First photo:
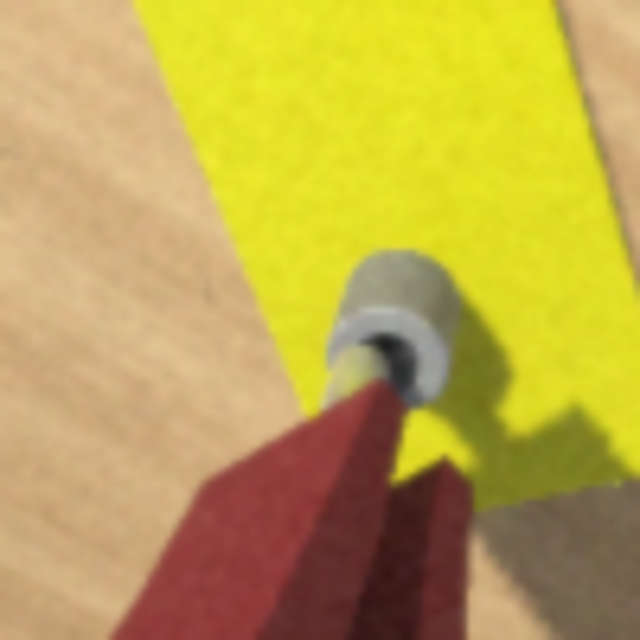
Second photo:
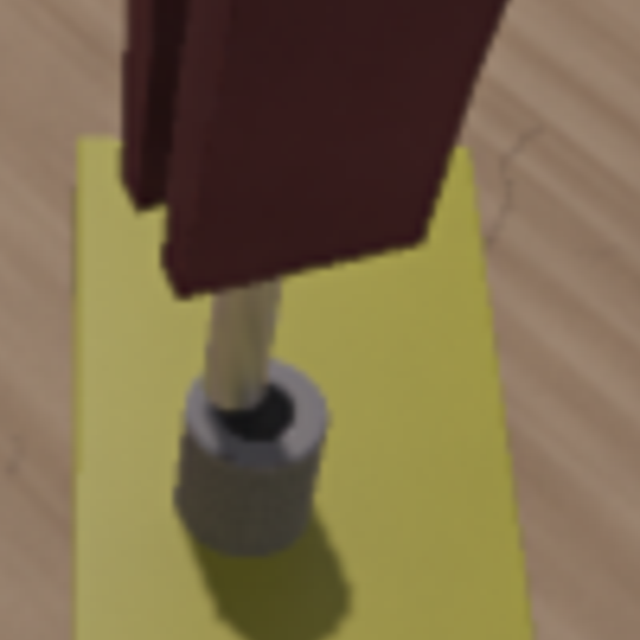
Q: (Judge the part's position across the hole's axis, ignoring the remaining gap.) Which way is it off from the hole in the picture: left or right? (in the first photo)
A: Left

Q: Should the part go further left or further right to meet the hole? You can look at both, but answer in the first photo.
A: right

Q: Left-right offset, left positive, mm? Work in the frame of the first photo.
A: 2.4 mm
